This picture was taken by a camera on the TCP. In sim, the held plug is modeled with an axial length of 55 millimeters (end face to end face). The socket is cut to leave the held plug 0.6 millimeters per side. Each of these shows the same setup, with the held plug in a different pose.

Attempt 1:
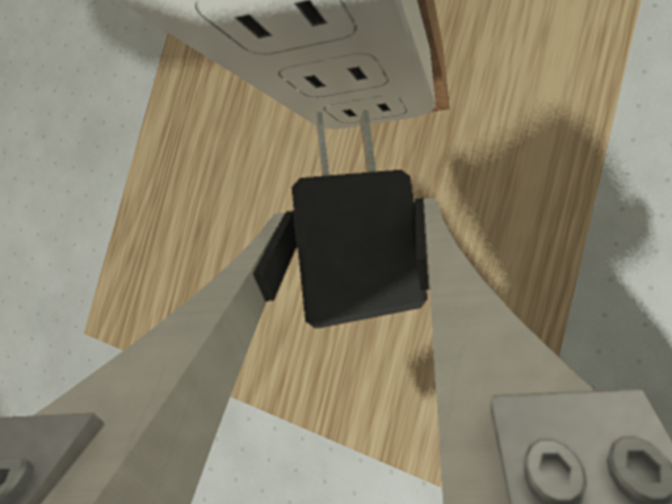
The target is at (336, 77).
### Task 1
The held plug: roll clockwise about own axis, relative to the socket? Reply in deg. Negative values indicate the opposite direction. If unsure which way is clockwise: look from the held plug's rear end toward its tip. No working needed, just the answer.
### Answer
+28

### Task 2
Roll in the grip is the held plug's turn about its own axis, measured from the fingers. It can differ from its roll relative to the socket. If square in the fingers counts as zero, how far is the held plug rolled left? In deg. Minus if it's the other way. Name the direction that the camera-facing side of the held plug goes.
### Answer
-21

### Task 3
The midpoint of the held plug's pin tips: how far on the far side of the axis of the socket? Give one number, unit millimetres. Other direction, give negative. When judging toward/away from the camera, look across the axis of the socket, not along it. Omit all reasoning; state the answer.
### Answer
+2.5

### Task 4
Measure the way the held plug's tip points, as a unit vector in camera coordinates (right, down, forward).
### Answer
[-0.14, -0.98, 0.12]

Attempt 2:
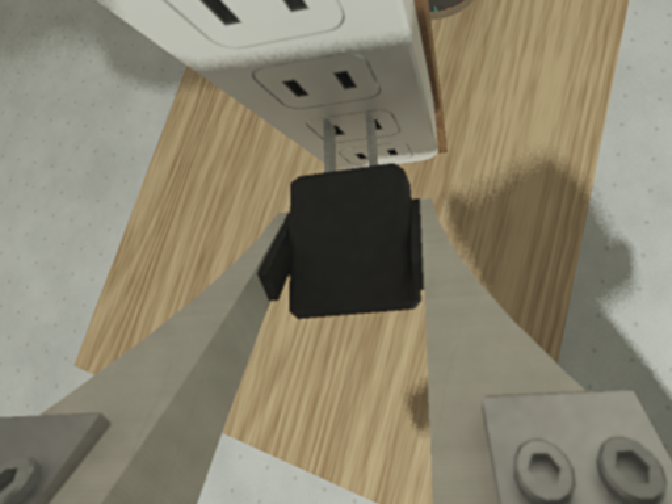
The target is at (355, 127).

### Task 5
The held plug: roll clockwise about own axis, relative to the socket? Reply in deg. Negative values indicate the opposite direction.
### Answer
+2

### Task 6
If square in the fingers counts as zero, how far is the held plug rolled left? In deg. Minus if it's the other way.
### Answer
+3

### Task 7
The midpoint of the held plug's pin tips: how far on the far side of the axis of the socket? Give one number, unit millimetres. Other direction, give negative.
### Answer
-7.3

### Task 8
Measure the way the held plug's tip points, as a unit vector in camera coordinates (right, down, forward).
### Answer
[-0.08, -0.95, 0.30]

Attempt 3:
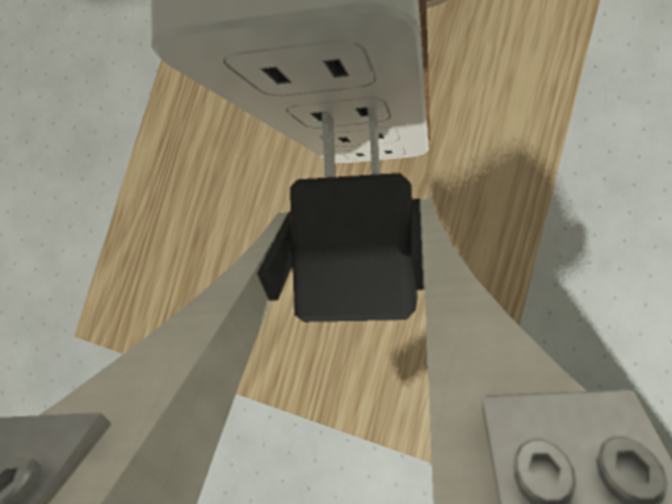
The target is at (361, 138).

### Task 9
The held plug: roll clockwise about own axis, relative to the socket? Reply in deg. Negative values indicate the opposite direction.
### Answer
0

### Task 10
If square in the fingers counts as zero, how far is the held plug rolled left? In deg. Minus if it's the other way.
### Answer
0

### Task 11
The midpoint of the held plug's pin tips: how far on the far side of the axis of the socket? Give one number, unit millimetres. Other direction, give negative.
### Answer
-30.8

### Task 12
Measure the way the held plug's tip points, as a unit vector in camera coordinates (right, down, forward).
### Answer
[-0.05, -1.00, 0.05]

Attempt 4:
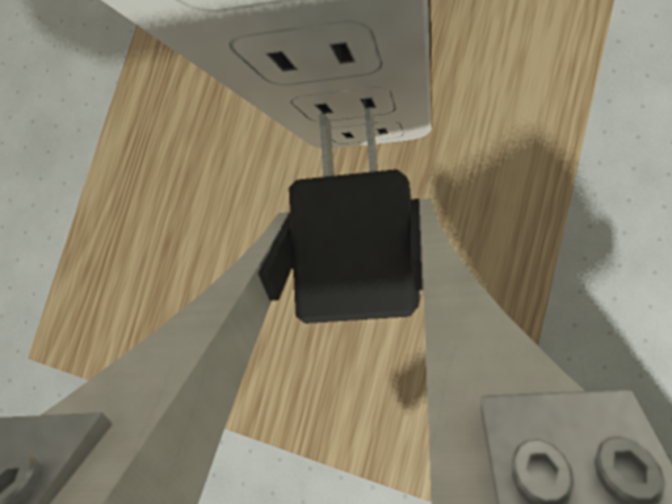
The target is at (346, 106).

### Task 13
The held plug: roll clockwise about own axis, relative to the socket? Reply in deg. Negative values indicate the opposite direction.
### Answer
0

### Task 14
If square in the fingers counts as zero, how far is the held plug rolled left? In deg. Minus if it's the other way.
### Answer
0

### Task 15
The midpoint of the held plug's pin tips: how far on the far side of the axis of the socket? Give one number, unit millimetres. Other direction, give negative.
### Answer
0.0

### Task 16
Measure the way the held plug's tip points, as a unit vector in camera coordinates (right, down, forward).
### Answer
[-0.09, -0.99, 0.11]

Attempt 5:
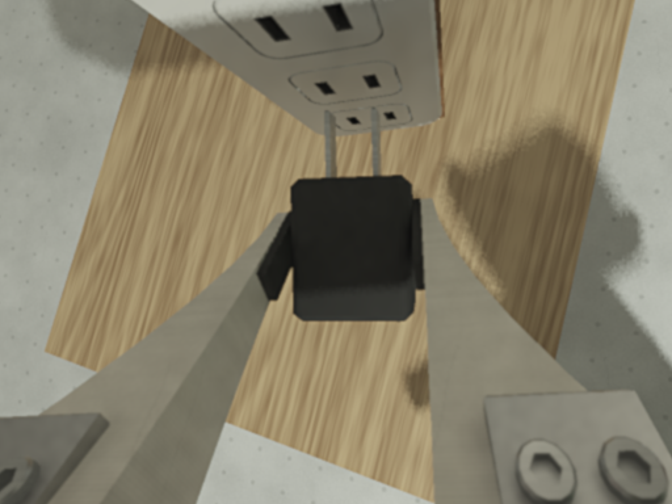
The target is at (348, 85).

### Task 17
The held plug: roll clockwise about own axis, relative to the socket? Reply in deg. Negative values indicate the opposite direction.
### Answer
+3

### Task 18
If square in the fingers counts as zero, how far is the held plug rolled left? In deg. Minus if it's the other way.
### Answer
0

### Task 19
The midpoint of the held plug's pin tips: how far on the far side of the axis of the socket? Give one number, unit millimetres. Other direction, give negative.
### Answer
+4.5

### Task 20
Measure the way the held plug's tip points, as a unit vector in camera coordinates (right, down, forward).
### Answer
[-0.03, -1.00, 0.02]

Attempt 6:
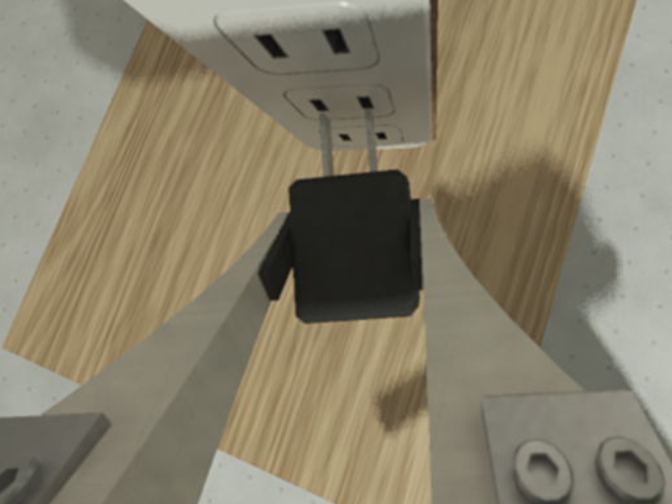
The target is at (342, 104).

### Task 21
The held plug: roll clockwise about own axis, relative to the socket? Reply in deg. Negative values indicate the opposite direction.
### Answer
+1

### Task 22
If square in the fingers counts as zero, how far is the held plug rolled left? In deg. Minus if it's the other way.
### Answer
-1

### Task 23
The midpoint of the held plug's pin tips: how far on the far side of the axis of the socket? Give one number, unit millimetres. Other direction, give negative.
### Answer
+5.0

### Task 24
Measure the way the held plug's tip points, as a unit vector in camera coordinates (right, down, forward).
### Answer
[-0.09, -0.99, 0.11]
